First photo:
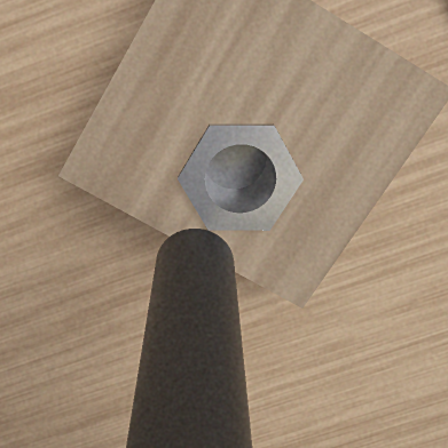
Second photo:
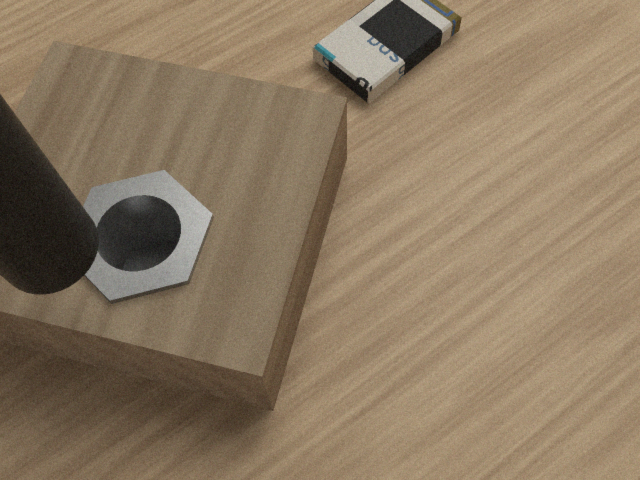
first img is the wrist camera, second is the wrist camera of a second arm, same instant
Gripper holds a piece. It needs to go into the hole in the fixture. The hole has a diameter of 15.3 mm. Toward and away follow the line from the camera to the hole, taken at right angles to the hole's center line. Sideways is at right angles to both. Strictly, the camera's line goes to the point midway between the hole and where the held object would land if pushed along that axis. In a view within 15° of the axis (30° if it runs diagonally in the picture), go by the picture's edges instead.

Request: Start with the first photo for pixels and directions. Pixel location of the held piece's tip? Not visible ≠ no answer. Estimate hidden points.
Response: [195, 264]
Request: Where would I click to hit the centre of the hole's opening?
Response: [240, 179]
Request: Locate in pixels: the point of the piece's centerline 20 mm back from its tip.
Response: [193, 320]
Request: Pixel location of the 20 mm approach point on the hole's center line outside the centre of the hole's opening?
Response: [249, 209]
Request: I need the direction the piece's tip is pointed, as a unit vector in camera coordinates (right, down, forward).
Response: [0.03, -0.32, 0.95]
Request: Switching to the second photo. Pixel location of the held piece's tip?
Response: [48, 247]
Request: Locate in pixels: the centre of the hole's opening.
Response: [138, 232]
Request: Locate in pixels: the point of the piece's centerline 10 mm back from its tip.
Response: [21, 217]
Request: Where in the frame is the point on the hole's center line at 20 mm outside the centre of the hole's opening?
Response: [106, 171]
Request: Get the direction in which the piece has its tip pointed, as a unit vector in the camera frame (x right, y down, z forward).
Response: [0.04, 0.41, 0.91]
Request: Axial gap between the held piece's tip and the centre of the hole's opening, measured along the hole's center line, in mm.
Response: 20 mm
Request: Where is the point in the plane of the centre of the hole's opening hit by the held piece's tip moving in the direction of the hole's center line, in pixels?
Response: [90, 300]
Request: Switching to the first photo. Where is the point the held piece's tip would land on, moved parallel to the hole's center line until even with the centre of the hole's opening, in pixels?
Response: [193, 226]
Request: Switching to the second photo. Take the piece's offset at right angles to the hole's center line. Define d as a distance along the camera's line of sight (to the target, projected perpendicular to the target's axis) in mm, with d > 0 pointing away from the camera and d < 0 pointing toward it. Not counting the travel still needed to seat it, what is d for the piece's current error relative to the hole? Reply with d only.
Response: -7
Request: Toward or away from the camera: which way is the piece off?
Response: Toward the camera
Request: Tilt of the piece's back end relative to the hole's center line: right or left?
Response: left
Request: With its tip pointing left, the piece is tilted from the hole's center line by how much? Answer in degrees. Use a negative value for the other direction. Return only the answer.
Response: -2.4
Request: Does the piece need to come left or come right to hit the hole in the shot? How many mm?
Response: Right, 13 mm
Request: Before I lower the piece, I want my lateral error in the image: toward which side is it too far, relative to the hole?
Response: The left.
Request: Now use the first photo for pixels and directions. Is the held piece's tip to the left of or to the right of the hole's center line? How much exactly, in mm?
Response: 12 mm left
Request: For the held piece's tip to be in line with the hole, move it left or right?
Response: right
